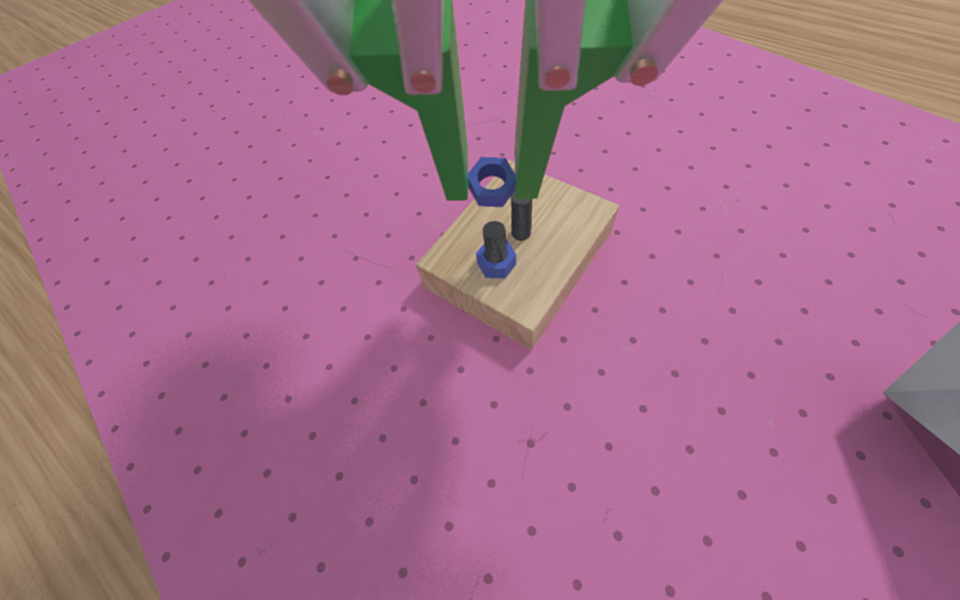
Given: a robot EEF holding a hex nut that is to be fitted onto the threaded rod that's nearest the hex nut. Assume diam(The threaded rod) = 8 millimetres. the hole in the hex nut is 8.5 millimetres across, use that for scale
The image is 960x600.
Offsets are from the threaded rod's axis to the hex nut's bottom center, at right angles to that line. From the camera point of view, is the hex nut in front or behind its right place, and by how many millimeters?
Behind, 4 mm
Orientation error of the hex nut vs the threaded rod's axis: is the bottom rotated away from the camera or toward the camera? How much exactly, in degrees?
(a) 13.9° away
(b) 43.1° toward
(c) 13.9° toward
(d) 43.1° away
a
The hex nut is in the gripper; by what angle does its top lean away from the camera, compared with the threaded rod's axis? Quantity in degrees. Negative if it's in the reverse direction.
-13.9
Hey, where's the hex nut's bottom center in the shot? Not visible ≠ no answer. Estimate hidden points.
[492, 188]
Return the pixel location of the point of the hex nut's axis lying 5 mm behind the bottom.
[491, 179]
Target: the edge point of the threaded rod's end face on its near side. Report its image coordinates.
[494, 238]
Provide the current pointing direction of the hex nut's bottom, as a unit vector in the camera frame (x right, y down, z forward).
[0.04, 0.27, 0.96]
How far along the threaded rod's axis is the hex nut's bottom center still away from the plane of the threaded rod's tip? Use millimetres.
14 mm
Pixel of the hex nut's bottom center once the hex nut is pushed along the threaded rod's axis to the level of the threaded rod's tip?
[494, 219]
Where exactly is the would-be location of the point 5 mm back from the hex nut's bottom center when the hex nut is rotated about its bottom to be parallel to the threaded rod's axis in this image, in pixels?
[491, 176]
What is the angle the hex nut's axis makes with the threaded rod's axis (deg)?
14.1°
